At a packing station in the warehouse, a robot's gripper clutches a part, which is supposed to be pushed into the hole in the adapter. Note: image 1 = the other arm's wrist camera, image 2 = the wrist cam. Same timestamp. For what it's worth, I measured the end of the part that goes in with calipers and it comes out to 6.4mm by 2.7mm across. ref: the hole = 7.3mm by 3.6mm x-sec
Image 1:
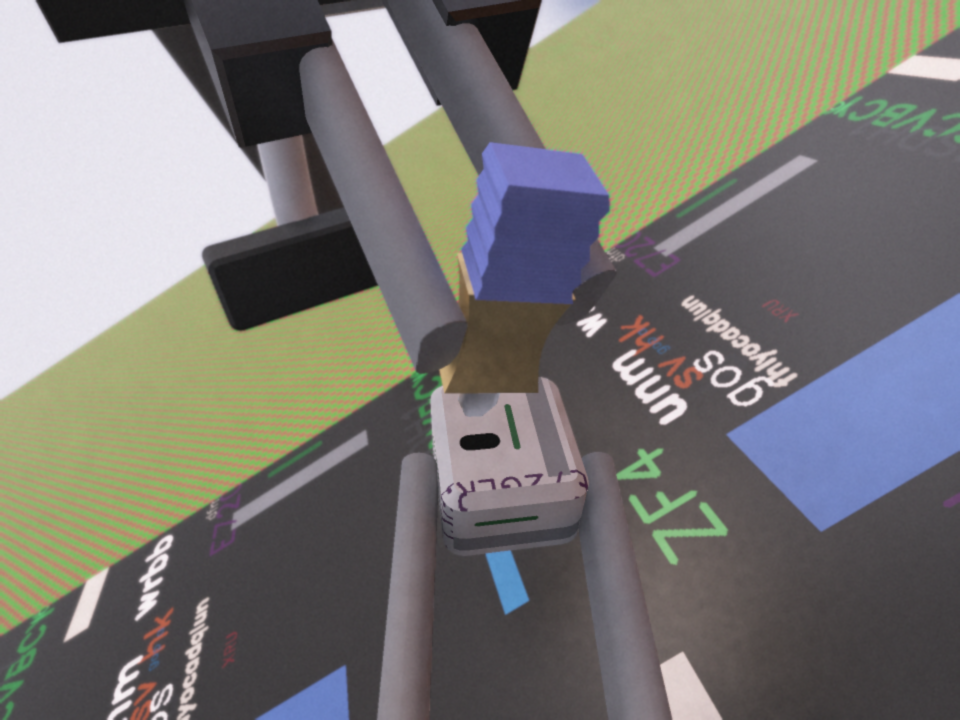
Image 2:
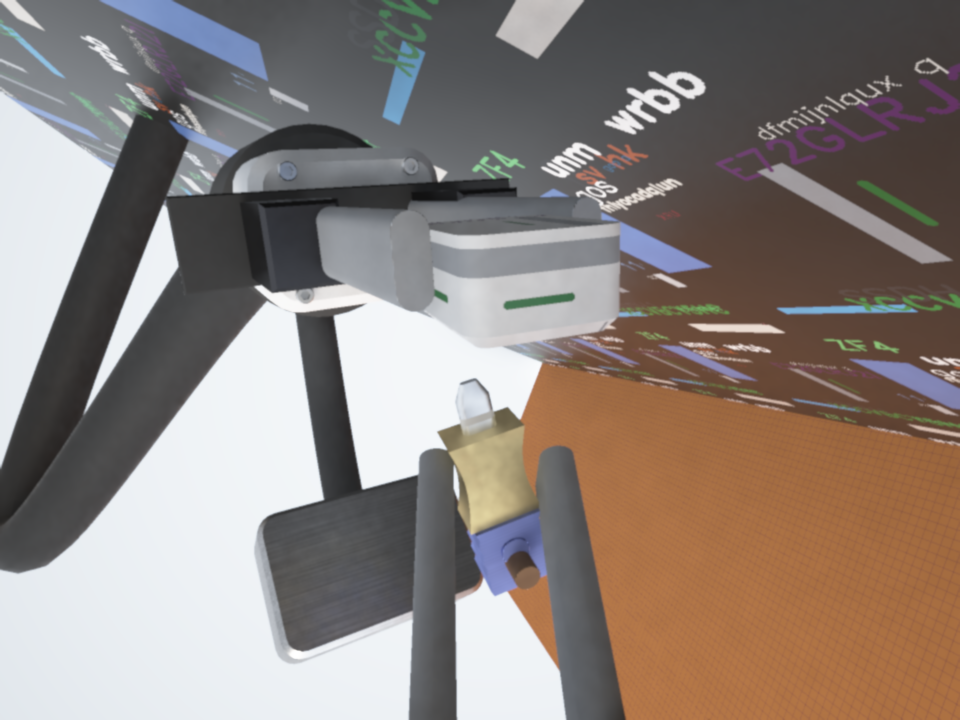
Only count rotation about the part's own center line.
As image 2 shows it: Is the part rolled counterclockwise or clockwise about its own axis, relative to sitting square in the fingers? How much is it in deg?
counterclockwise, 15°
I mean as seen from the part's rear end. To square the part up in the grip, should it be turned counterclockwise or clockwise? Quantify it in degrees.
counterclockwise, 15°
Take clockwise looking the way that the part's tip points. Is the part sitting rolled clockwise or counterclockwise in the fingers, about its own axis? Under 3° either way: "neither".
clockwise
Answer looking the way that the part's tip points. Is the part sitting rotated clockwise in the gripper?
yes
